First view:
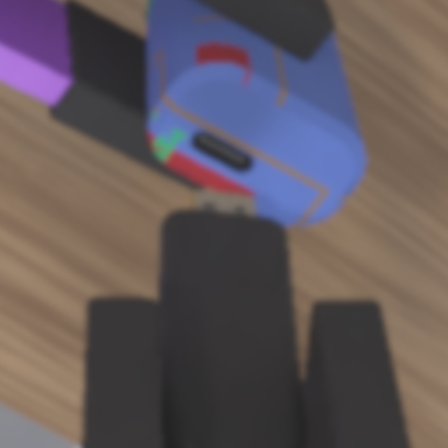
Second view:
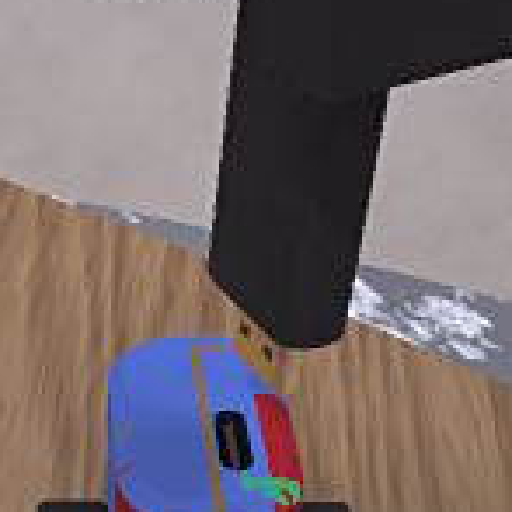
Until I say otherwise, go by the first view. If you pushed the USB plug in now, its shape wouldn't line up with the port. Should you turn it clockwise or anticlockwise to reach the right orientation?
Turn it clockwise.
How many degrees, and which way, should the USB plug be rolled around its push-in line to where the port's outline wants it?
24° clockwise.
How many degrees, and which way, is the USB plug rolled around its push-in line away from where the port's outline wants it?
24° counterclockwise.
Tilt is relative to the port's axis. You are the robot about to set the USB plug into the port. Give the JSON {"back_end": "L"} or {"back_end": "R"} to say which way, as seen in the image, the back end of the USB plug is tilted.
{"back_end": "L"}
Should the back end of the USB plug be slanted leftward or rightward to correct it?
It should be slanted rightward.
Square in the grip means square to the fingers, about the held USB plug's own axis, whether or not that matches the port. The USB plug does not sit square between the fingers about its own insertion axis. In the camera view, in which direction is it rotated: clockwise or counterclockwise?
Clockwise
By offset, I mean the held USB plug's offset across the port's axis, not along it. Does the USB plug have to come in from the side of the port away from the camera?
Yes
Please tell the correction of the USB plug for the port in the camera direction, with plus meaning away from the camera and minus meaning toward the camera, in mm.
-2.5 mm
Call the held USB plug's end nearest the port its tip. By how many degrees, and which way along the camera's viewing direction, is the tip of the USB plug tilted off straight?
2° toward the camera
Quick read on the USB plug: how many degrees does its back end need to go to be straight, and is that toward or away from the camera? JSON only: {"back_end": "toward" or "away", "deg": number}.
{"back_end": "toward", "deg": 2}
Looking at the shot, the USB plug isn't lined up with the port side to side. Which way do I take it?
Right
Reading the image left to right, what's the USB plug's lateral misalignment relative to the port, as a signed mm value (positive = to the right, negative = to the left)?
-0.6 mm
